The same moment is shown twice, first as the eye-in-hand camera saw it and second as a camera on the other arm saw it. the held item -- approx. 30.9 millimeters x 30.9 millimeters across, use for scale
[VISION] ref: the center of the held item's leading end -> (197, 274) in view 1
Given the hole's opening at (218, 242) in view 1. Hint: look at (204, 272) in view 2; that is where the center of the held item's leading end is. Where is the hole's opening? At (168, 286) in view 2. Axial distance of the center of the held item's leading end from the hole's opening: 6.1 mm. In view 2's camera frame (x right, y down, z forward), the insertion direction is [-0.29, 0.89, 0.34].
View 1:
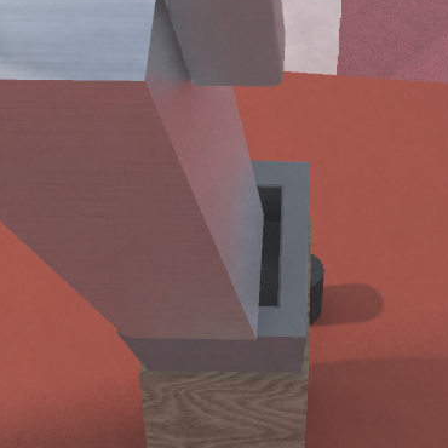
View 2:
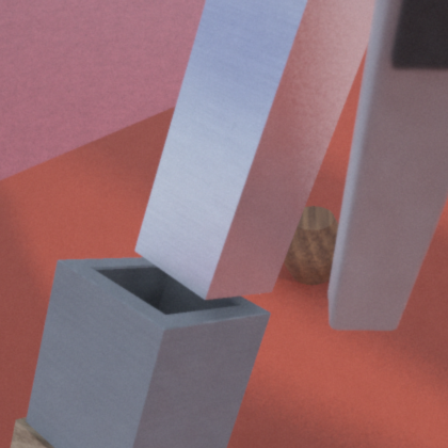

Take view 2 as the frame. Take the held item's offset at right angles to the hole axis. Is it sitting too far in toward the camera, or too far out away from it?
Too far out away from it
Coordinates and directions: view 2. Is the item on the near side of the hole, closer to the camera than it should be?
No
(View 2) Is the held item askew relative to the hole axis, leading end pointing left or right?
left
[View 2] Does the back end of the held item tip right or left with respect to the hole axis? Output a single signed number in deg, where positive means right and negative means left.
2.5
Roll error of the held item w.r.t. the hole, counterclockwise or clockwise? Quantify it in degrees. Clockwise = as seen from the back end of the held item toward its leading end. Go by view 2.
0.6° clockwise
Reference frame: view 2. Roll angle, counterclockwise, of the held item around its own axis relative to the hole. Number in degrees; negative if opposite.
-0.6
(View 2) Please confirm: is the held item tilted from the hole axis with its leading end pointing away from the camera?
yes
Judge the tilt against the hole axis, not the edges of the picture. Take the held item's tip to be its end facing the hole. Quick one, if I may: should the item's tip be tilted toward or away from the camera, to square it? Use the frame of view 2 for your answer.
Toward
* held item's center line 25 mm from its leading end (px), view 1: (180, 243)
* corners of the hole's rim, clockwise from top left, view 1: (162, 183), (281, 186), (277, 306), (150, 303)
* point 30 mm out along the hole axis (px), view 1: (210, 204)
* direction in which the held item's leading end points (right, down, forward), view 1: [0.02, 0.46, 0.89]
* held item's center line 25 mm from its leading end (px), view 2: (230, 194)
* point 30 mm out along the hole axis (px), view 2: (193, 189)
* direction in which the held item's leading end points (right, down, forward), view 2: [-0.33, 0.86, 0.38]
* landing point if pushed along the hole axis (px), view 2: (199, 290)
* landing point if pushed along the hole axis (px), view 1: (199, 280)
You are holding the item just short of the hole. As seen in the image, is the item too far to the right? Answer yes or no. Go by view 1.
No
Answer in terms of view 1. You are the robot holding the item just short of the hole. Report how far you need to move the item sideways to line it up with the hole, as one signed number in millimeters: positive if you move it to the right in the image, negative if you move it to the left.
+7 mm
